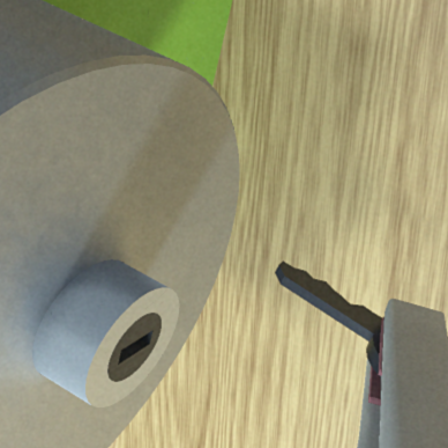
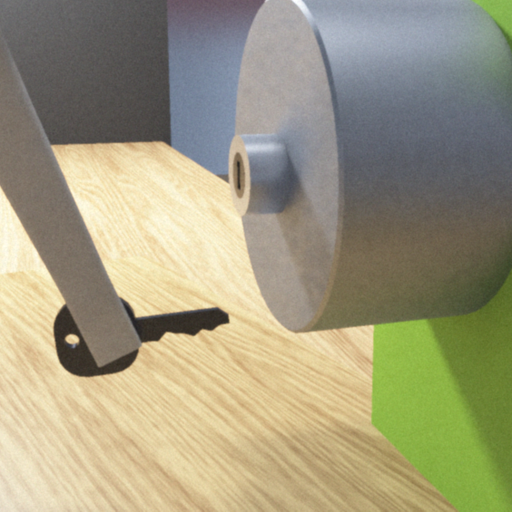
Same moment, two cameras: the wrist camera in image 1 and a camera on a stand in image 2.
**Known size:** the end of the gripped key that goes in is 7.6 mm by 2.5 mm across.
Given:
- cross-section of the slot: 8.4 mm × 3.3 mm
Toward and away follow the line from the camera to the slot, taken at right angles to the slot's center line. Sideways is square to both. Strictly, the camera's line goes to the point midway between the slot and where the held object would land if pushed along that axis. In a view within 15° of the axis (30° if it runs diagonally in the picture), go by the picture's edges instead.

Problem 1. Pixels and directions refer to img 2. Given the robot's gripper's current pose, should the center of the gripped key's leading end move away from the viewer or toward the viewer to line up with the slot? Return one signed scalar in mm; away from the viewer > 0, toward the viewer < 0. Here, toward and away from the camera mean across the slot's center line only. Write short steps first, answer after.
Img 2: tip at x=229, y=318, slot at x=238, y=175
Img 1: tip at x=278, y=266, slot at x=135, y=346
Let g be the gap along the axis, d the offset away from img 2's camera, and s the offset downward in img 2
s ≈ 41.9 mm
In img 2 it looks 5.2 mm out along the axis: 0.97 g + 0.26 d - 0.02 s = 5.2
In img 1 it looks -30.5 mm across the axis (down is positive): 0.54 d - 0.84 s = -30.5
Solving: g = 3.9 mm, d = 8.7 mm
=> -8.7
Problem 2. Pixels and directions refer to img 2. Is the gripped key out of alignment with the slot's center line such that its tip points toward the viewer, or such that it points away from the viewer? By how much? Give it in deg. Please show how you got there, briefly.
If it were straight, the gripped key would be seen about 76° from end-on
It's seen about 87° from end-on
Its back end leans 87 - 76 = 11° away from the viewer, so its tip points toward the viewer
=> 11 degrees toward
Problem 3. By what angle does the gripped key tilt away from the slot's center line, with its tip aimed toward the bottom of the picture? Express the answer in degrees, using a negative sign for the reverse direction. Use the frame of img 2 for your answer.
-2
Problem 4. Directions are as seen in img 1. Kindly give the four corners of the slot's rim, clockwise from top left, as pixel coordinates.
x=120, y=350, x=153, y=329, x=149, y=344, x=117, y=365
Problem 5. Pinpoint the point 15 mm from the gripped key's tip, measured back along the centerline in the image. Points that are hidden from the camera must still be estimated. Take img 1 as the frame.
x=332, y=301
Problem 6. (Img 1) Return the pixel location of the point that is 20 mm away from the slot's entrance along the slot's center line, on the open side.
x=226, y=400
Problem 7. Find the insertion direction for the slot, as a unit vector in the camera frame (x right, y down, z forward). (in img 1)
[-0.88, -0.40, 0.24]
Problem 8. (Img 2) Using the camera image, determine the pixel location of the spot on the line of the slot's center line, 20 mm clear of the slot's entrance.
x=170, y=178
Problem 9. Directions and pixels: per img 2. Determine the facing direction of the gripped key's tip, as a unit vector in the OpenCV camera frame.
[0.98, -0.12, 0.17]
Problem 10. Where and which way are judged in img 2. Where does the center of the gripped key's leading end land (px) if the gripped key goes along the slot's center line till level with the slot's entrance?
x=242, y=317
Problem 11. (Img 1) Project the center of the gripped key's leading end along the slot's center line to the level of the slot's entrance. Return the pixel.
x=264, y=259
